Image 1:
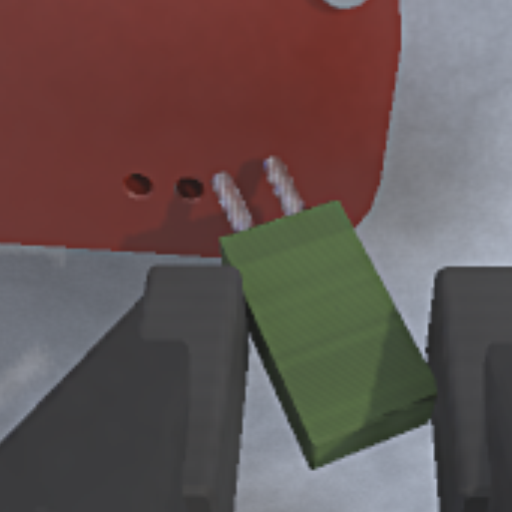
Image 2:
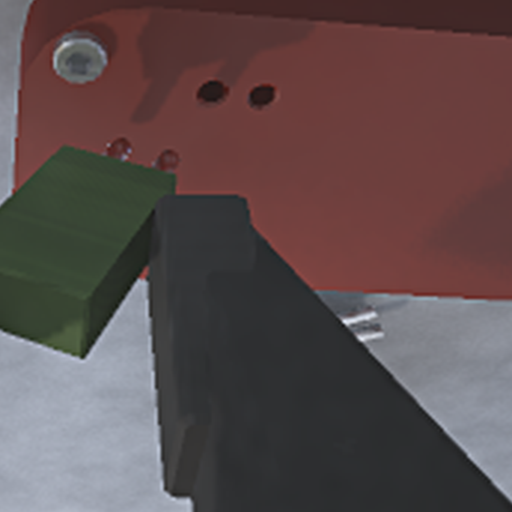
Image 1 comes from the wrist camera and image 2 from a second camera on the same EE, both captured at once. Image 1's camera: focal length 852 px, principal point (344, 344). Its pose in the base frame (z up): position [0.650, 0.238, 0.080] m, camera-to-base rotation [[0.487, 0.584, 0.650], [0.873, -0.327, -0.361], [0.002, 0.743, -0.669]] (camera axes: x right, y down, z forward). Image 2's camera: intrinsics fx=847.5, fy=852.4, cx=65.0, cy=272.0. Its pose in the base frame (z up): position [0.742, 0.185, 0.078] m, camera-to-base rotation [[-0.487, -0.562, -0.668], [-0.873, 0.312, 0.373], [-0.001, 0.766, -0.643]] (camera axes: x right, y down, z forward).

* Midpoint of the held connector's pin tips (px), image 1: (246, 171)
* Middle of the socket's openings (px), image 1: (163, 188)
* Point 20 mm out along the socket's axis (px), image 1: (130, 335)
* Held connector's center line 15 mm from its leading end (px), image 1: (309, 299)
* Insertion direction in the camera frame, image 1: [0.00, -0.74, 0.67]
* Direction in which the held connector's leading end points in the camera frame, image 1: [-0.41, -0.82, 0.40]
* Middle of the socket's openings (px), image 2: (238, 95)
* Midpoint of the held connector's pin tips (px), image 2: (146, 152)
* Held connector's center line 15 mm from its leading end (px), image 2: (87, 222)
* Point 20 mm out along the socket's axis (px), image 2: (269, 247)
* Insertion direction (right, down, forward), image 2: [0.00, -0.77, 0.64]
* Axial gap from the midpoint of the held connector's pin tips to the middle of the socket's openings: 3 mm
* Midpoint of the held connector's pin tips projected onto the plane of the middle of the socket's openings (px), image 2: (144, 130)
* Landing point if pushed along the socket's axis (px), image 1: (249, 150)

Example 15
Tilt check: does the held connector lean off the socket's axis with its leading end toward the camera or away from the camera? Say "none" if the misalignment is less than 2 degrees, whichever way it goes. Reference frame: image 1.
Toward

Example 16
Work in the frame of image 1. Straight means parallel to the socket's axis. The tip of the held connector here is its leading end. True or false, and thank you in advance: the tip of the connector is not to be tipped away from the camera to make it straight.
False

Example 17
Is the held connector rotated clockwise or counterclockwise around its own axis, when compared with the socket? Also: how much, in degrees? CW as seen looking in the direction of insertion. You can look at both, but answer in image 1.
4.7 degrees counterclockwise

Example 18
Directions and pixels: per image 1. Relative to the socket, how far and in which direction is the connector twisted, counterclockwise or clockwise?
It's twisted 4.7° counterclockwise.

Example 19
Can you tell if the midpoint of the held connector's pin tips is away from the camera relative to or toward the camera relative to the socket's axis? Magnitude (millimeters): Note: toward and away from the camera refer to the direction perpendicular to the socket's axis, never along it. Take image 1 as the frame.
7 mm toward

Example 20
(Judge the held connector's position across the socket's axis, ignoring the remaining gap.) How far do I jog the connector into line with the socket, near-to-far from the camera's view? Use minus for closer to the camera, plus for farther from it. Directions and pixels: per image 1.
+7 mm

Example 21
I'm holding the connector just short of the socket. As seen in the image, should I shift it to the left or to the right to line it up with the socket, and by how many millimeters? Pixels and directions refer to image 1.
To the left, 8 mm

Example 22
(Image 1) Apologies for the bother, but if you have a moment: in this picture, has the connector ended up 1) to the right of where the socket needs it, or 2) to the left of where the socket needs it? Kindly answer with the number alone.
1

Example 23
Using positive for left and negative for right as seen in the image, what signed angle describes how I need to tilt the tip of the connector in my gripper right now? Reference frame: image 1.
-27.3°

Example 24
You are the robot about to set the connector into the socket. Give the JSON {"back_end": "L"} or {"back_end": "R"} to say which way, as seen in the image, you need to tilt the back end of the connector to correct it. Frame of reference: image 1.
{"back_end": "L"}

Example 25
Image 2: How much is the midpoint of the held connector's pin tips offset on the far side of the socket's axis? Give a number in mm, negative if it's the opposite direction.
2

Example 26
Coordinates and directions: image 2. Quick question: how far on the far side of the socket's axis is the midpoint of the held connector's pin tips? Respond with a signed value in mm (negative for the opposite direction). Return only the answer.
2
